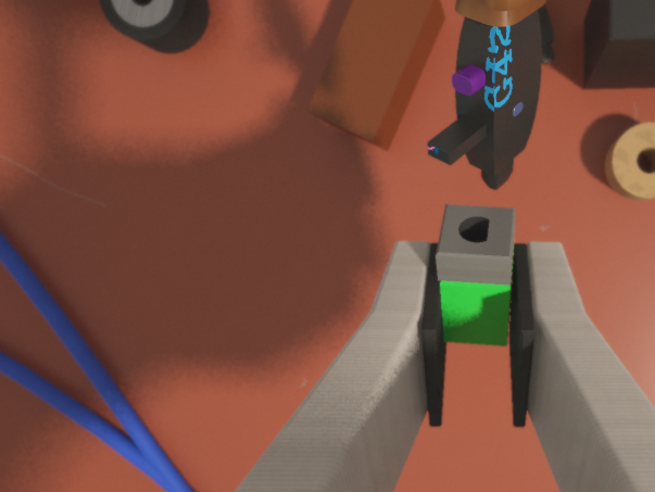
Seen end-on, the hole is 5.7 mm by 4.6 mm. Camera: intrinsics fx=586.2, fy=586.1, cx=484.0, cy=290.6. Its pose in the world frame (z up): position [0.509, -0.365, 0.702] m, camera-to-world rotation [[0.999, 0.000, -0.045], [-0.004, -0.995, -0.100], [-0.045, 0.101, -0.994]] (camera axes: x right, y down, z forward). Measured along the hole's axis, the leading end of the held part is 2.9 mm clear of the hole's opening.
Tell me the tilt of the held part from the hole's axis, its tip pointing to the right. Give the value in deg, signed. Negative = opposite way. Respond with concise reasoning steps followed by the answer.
Tip at (497, 182)
20 mm back along its center line: (499, 64)
If it were straight, that would be at (499, 64)
The difference has a component of 0.0 px to the left
At about 7.6 px/mm, that's 0.0 / 7.6 = 0.0 mm
Its rear end leans asin(0.0 / 20) = 0° that way
=> 0

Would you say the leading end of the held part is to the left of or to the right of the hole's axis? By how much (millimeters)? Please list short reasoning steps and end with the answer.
Tip at (497, 182), hole at (477, 229)
Gap along the axis ≈ 2.9 mm
Pushed straight in, it lands at (496, 196)
Its miss has a component of 19.8 px to the right
Scale that way ≈ 6.34 px/mm
Offset = 19.8 / 6.34 = 3.1 mm
=> 3.1 mm right

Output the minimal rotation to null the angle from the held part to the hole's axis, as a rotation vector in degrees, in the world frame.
[0, 0, 0]

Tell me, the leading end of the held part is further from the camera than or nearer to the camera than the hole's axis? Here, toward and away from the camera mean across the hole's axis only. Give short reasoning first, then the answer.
Tip at (497, 182), hole at (477, 229)
Gap along the axis ≈ 2.9 mm
Pushed straight in, it lands at (496, 196)
Its miss has a component of 32.9 px further from the camera
Scale that way ≈ 4.35 px/mm
Offset = 32.9 / 4.35 = 7.6 mm
=> further

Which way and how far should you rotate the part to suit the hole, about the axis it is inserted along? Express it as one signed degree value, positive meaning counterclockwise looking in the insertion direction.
+31°

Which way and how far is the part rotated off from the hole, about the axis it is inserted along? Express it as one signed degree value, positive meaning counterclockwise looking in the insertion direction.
-31°

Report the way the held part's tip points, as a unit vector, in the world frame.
[-0.03, -0.71, -0.70]
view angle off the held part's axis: 50°
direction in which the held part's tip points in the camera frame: [0.00, 0.64, 0.77]
